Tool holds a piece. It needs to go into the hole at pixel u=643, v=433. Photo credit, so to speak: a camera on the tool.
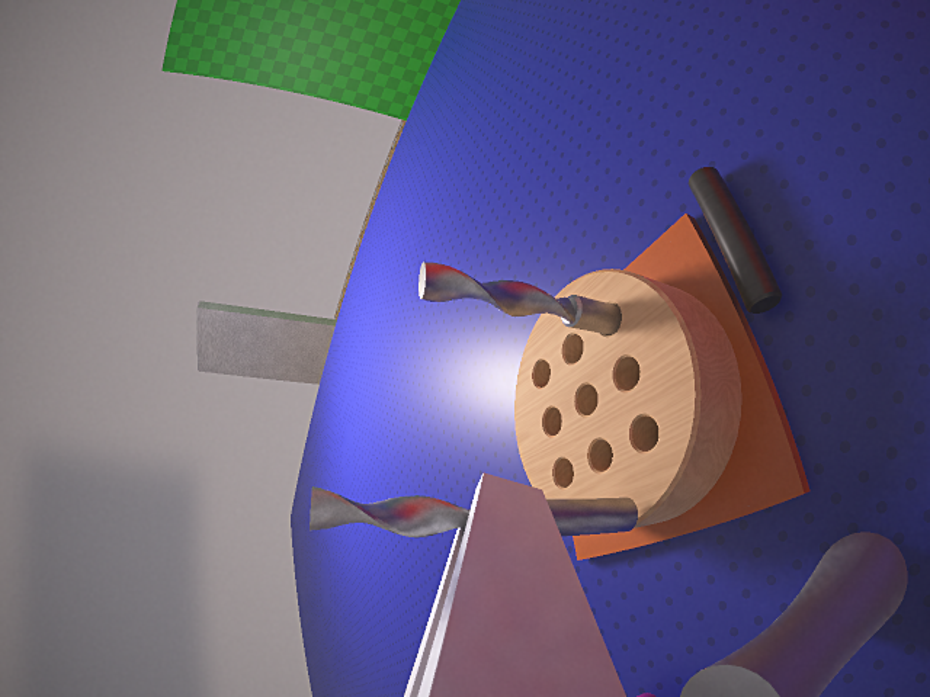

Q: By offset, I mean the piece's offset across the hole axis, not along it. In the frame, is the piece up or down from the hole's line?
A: It's down from the line in the frame.
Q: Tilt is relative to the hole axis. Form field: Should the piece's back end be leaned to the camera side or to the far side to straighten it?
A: The back end should be leaned 8° to the camera side.
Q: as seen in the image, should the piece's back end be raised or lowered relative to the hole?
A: it should be lowered.
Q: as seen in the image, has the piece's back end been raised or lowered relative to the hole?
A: it's been raised.
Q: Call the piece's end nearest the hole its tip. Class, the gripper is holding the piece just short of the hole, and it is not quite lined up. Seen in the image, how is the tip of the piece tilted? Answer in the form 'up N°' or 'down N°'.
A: down 4°
